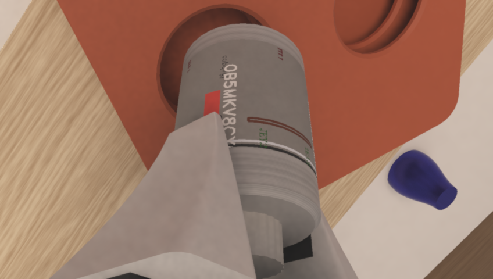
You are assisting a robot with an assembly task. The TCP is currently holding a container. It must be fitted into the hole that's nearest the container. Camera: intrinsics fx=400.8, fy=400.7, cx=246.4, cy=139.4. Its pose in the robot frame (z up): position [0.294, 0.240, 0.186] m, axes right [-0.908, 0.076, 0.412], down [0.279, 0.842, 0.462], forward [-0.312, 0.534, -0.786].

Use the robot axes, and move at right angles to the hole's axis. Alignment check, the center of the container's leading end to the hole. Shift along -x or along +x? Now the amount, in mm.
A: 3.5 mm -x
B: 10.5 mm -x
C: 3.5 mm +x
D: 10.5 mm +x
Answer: C
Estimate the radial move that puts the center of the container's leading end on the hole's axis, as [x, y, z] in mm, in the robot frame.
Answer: [3.5, 6.4, 0.0]
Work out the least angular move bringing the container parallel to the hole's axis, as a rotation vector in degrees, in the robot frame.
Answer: [23, -25, 0]
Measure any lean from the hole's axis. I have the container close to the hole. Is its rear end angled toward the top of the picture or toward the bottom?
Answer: Bottom
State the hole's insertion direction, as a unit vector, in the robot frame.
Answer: [0.00, 0.00, -1.00]
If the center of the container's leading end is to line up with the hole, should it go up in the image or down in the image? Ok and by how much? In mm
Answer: 6.7 mm down
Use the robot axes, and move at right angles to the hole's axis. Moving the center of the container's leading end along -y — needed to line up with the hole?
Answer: no
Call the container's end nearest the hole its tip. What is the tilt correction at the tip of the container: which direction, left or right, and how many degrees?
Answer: Left, 22°
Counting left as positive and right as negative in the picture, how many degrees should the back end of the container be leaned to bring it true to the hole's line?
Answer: -22°
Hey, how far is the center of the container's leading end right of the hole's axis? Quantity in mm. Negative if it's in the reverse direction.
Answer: 3.0
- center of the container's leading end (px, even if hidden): (243, 68)
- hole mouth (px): (222, 72)
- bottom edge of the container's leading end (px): (243, 103)
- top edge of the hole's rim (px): (220, 8)
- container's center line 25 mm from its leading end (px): (243, 118)
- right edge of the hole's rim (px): (276, 63)
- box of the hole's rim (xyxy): [160, 8, 276, 127]
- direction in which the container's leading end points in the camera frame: [0.00, -0.82, 0.58]
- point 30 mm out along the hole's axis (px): (251, 99)
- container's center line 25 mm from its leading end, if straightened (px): (273, 92)
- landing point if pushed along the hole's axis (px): (228, 56)
